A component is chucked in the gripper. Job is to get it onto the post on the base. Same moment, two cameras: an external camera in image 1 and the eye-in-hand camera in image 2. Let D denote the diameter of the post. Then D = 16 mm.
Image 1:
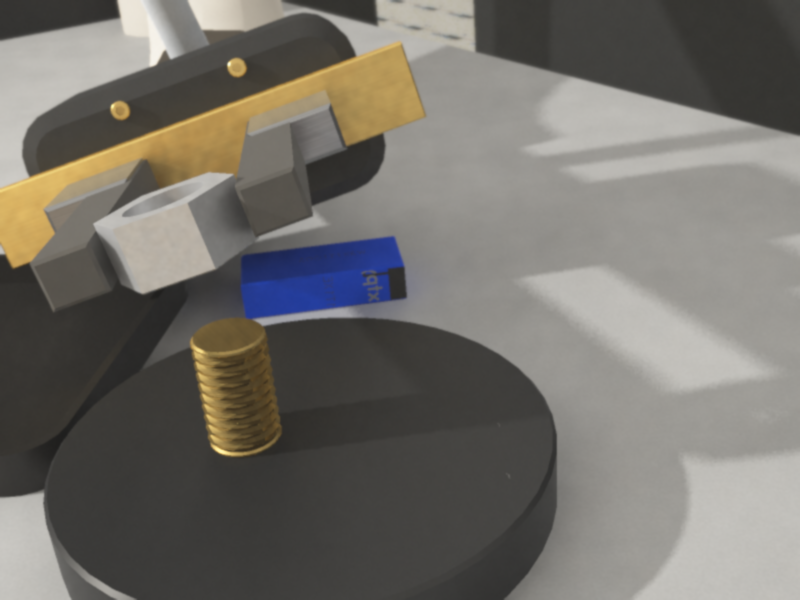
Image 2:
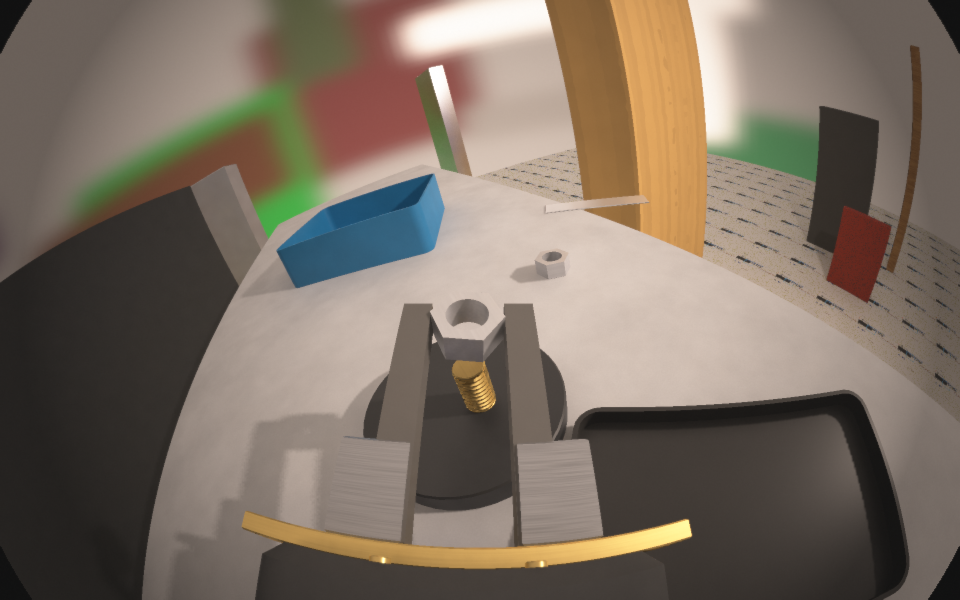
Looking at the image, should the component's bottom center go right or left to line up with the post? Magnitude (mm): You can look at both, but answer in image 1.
Right, 4.6 mm
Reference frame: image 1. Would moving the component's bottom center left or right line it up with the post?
Right
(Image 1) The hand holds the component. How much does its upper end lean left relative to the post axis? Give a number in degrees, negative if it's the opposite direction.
13
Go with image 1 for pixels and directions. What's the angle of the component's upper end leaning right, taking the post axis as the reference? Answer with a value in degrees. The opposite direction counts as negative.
-13
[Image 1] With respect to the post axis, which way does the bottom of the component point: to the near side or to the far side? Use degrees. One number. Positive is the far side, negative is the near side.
-10
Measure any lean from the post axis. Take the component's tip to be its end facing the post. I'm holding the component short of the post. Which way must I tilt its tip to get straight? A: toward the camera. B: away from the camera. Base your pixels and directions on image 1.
B
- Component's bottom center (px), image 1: (190, 262)
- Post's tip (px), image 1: (227, 334)
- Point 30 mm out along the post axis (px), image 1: (203, 199)
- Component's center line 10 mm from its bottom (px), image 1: (170, 216)
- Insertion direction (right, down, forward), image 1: [0.08, 0.88, 0.46]
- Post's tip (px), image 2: (467, 366)
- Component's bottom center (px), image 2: (468, 336)
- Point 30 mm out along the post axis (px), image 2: (448, 313)
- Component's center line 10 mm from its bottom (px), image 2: (467, 320)
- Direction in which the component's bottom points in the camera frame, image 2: [0.00, 0.73, 0.68]
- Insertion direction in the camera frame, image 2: [0.23, 0.81, 0.54]
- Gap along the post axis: 17.0 mm
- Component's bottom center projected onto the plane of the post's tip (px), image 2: (477, 365)
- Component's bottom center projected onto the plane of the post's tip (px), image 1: (204, 336)
